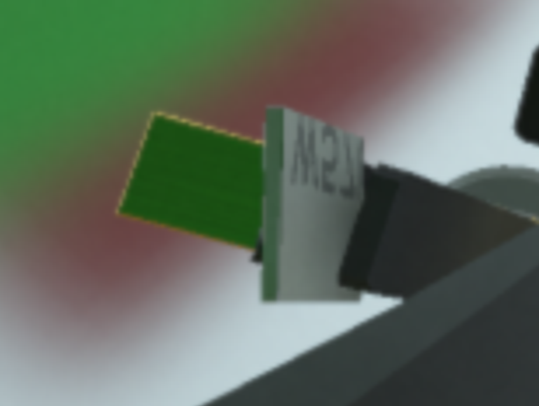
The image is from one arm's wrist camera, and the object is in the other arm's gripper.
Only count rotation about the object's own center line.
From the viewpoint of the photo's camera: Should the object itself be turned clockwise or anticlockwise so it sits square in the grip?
clockwise
